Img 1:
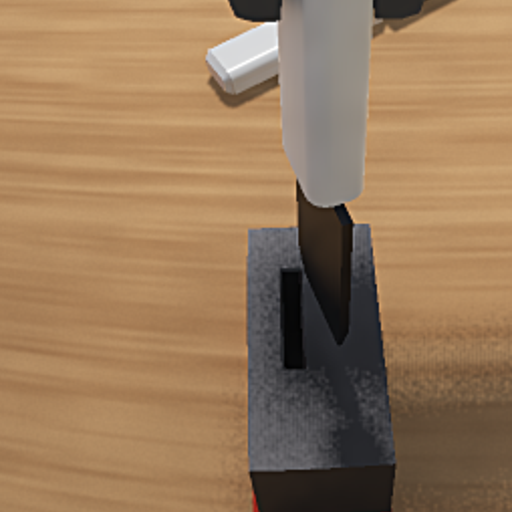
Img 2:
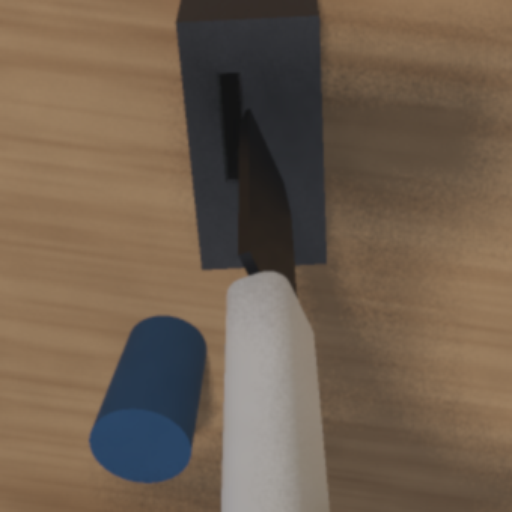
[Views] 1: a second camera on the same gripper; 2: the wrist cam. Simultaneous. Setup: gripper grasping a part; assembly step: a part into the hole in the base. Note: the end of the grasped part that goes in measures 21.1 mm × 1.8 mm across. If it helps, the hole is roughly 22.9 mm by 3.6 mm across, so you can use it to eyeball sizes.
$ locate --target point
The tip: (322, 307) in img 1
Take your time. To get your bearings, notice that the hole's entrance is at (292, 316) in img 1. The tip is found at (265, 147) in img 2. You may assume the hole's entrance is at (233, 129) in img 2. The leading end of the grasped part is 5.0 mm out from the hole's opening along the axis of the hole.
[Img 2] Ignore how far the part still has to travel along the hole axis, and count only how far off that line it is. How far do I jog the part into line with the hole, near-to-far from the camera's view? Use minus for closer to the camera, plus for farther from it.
-0.8 mm
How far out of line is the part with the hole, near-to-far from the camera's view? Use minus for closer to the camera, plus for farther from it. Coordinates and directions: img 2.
+0.8 mm
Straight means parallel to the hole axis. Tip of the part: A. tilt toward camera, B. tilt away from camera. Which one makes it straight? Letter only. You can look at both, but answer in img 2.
B
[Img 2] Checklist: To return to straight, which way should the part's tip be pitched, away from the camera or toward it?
The tip should be pitched 2° away from the camera.
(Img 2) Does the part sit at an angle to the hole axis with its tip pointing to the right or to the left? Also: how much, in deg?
1° left
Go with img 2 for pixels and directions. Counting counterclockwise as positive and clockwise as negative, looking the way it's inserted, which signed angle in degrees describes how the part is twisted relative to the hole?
18°
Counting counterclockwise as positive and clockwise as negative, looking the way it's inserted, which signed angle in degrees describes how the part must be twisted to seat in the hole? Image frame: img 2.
-18°
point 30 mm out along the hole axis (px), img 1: (284, 225)
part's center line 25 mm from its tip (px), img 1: (322, 235)
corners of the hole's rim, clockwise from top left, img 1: (281, 269), (299, 269), (303, 367), (284, 367)
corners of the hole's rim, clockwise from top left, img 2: (219, 75), (238, 74), (246, 180), (228, 180)
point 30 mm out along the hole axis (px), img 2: (227, 221)
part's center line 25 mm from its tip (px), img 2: (268, 231)
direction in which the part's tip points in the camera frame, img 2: [-0.05, -0.48, 0.88]
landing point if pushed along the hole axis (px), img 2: (265, 133)
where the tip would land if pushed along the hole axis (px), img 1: (323, 321)
